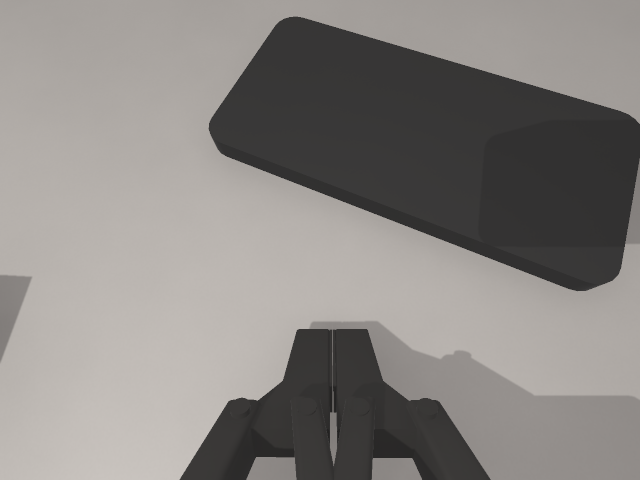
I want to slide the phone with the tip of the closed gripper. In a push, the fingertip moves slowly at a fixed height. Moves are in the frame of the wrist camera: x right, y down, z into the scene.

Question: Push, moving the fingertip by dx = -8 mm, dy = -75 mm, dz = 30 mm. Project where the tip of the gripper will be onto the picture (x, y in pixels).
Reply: [309, 127]

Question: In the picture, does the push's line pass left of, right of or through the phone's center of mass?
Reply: Left of it

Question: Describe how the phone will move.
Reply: It slides, and turns clockwise by about 20° (seen from above).

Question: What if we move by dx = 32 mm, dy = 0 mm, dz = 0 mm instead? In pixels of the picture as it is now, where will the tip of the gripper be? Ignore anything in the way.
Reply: [435, 341]
